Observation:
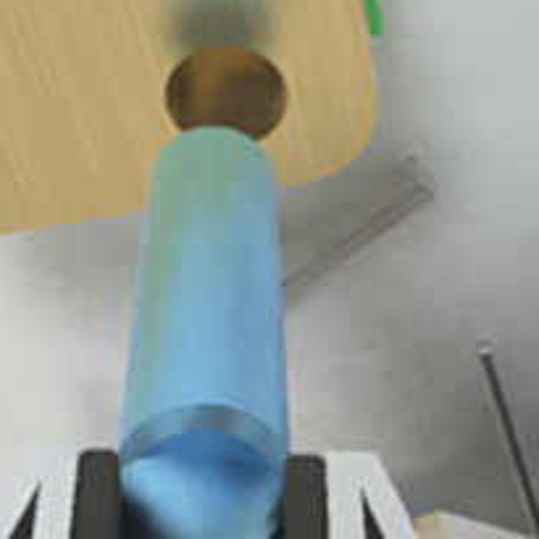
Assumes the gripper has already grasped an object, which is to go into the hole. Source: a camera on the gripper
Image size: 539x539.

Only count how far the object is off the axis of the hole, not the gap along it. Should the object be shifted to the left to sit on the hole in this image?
No
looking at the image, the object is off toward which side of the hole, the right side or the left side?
the left side
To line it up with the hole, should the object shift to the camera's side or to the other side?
the camera's side
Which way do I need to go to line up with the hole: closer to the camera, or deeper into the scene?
Closer to the camera.
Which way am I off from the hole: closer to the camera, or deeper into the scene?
Deeper into the scene.
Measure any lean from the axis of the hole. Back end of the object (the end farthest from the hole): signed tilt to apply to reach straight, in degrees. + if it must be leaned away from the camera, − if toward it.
8.2°
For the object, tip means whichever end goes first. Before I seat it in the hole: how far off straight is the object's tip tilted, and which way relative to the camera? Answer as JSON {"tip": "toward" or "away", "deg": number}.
{"tip": "away", "deg": 8.2}
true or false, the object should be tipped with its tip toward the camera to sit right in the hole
true
